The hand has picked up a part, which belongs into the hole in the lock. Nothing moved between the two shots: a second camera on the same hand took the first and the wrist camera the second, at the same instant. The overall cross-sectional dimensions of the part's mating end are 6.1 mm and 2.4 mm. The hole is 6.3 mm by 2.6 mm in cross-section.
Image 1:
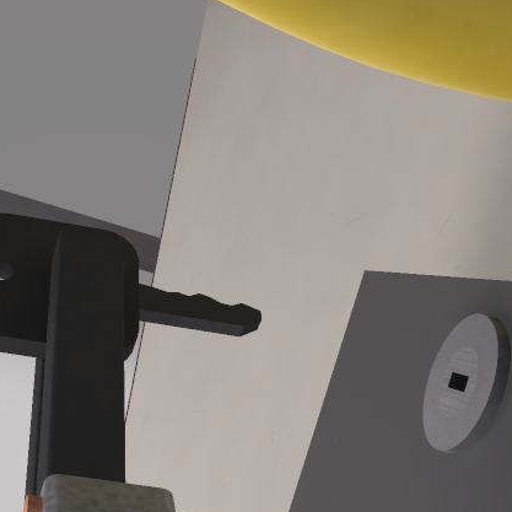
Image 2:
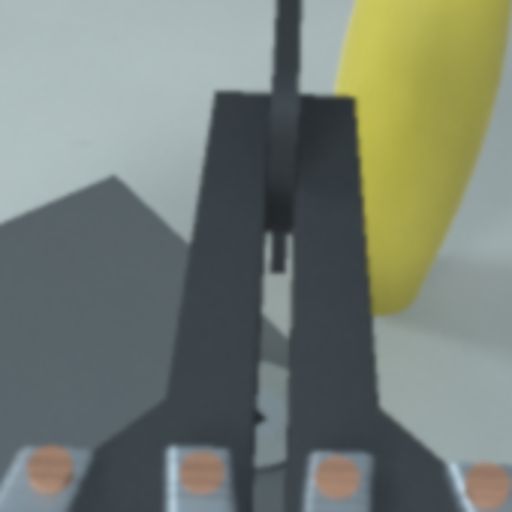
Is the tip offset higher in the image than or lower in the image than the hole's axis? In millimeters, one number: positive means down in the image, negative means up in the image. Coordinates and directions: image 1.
0
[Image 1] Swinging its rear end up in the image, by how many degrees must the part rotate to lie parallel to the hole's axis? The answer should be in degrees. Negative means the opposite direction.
7
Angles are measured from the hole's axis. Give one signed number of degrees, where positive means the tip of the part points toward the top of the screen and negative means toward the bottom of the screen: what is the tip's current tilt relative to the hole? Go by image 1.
7
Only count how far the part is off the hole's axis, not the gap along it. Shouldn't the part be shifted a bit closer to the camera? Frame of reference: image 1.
No
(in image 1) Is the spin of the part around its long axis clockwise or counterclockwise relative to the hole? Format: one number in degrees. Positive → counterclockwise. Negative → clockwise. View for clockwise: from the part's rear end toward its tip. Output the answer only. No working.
-42
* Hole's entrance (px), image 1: (458, 381)
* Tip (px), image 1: (258, 320)
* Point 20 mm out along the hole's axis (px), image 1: (344, 348)
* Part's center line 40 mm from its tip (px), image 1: (6, 279)
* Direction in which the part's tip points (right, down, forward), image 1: [0.98, 0.15, 0.14]
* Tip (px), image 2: (278, 269)
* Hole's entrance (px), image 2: (250, 410)
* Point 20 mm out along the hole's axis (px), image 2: (261, 332)
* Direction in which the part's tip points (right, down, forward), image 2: [-0.04, 0.67, 0.74]
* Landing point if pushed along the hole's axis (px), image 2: (256, 414)
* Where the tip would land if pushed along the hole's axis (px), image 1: (462, 380)
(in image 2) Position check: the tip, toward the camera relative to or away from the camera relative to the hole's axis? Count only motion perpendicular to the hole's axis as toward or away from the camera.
Toward
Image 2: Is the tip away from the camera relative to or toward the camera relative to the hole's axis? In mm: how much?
Toward, 1 mm
